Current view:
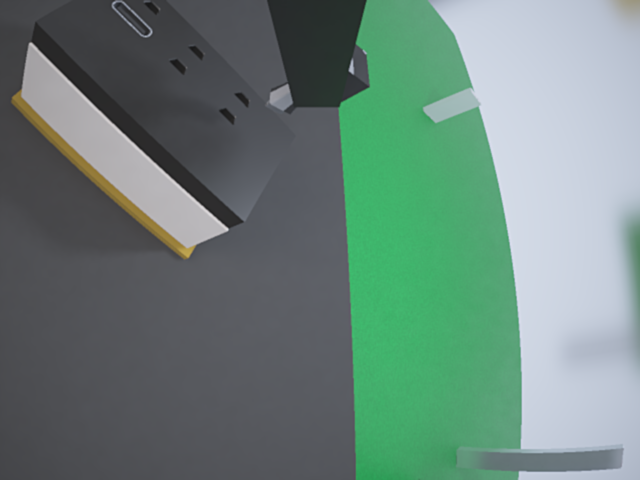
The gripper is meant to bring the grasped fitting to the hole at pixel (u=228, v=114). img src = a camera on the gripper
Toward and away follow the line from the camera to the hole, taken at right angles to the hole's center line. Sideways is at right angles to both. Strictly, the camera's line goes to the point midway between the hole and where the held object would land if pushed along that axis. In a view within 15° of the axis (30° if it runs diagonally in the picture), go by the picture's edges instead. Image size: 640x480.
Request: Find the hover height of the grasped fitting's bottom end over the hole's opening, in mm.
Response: 16.3 mm

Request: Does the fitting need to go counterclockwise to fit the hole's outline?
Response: No

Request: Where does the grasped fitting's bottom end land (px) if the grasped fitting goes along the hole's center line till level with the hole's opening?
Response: [250, 123]

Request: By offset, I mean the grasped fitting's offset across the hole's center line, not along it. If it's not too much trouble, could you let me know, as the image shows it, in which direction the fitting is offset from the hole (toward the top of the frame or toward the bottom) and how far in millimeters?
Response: Toward the bottom of the frame, 9.0 mm

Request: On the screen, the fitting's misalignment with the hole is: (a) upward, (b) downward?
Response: (b) downward

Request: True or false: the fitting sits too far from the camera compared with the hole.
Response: True

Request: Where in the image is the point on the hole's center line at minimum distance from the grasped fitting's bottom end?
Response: [250, 96]

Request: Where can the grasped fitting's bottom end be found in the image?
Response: [273, 106]
